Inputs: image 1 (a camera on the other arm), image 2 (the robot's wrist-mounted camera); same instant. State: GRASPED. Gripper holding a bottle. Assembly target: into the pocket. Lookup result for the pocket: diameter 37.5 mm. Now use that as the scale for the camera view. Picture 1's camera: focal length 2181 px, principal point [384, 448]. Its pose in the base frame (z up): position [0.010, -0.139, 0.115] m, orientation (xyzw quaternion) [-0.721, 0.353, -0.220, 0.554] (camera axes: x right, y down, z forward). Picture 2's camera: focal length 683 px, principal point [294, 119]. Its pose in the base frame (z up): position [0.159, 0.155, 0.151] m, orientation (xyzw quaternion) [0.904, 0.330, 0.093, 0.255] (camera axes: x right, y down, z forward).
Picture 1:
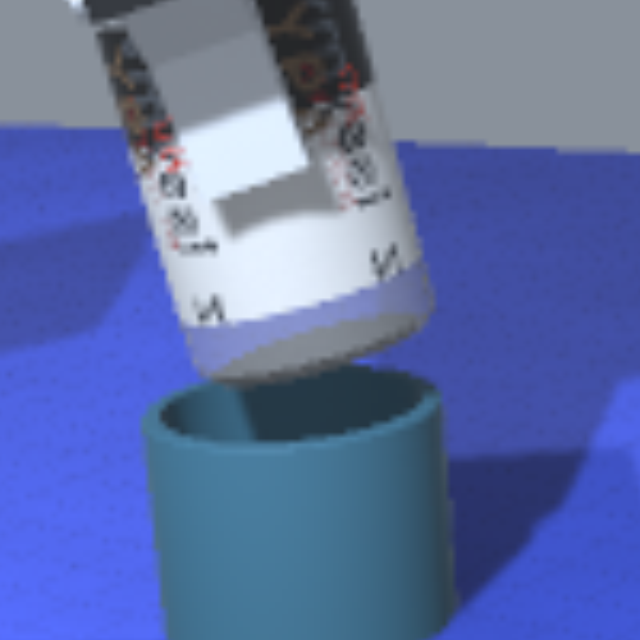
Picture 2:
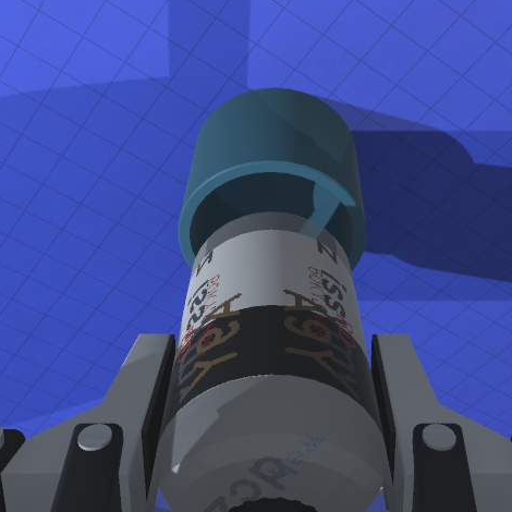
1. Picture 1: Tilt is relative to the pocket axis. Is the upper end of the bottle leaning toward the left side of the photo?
Yes

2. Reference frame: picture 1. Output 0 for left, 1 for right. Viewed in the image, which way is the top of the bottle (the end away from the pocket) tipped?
0

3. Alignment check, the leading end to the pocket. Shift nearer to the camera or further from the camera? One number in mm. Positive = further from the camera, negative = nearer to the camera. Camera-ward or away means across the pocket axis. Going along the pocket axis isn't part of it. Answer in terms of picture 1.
0

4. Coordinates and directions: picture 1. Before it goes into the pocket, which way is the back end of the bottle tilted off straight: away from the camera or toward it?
The back end is tilted 2.6° away from the camera.

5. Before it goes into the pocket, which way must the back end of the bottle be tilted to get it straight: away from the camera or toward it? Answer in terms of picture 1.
The back end must be tilted 2.6° toward the camera.

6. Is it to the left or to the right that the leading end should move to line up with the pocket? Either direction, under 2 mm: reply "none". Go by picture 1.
left

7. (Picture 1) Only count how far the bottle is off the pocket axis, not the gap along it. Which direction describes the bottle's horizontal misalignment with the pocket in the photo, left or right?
Right
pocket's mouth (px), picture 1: [291, 403]
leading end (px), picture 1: [318, 349]
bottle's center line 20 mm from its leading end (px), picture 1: [280, 212]
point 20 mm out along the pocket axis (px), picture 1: [279, 265]
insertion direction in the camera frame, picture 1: [0.07, 0.95, 0.29]
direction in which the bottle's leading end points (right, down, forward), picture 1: [0.26, 0.93, 0.25]
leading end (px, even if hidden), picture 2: [271, 277]
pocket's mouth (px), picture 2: [272, 239]
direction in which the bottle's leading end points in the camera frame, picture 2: [-0.03, -0.35, 0.93]
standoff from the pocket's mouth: 8 mm
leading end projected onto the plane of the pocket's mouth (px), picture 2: [272, 253]
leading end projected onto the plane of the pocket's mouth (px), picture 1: [323, 401]
